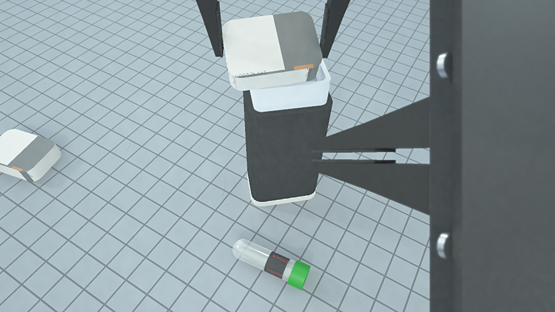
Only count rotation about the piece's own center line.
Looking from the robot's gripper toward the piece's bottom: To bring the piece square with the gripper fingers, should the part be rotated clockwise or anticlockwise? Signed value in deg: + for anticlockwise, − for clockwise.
-10
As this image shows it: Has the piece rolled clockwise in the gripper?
No
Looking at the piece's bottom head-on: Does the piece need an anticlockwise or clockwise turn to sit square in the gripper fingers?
Anticlockwise
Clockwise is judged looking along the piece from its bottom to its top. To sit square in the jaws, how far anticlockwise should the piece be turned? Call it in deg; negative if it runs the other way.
10
